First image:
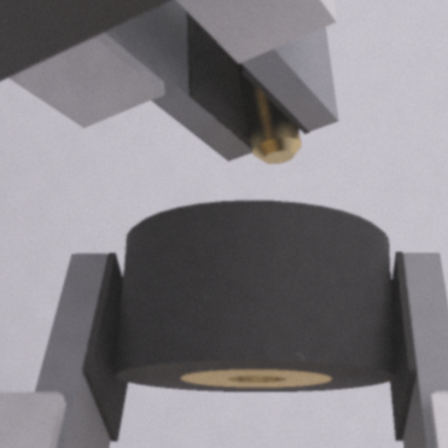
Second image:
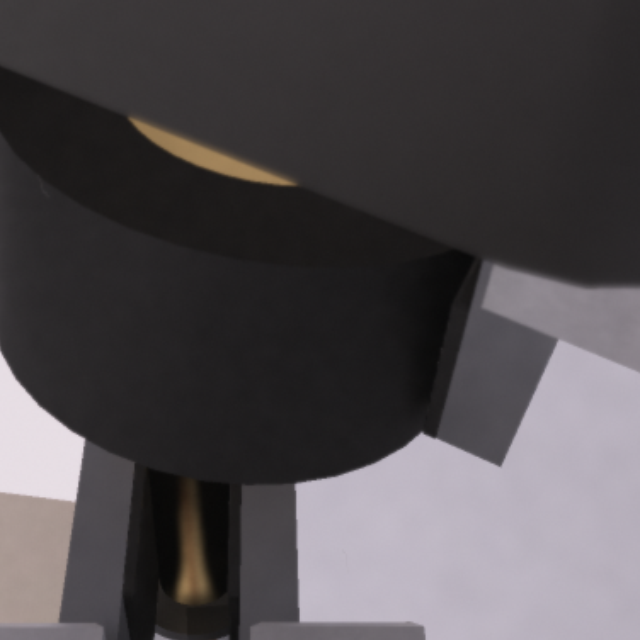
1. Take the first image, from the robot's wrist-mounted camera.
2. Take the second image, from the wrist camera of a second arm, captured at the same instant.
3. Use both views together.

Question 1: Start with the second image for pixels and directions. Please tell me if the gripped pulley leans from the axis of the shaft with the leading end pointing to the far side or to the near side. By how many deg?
5 degrees to the far side
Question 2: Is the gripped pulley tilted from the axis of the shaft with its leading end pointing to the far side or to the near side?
Far side
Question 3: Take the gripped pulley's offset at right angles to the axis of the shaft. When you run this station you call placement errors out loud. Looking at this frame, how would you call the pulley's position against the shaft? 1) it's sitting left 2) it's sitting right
2
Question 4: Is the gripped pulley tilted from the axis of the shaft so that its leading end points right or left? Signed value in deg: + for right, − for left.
-9
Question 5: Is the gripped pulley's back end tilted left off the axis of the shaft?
No
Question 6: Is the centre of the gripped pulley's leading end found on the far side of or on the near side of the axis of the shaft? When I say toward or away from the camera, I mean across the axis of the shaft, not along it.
Near side
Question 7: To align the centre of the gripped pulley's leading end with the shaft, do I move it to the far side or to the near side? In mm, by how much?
3.1 mm to the far side
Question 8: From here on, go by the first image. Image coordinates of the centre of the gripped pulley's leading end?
(258, 242)
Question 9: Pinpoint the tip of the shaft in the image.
(278, 157)
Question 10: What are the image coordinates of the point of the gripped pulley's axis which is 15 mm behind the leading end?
(257, 334)
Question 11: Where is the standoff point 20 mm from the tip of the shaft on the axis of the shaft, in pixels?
(299, 271)
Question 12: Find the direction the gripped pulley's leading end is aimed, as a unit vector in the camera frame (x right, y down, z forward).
[0.00, -0.95, 0.32]
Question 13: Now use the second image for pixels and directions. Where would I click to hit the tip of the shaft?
(185, 416)
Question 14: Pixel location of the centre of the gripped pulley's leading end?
(229, 318)
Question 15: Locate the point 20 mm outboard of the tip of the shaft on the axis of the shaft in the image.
(173, 247)
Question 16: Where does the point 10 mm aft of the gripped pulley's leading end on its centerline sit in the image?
(245, 228)
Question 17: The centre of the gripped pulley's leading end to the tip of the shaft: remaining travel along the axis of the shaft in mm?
14.1 mm
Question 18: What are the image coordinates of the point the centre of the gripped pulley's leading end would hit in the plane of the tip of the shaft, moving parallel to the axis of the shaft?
(233, 434)
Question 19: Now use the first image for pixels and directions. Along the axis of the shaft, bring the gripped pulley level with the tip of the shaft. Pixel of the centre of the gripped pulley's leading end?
(245, 162)
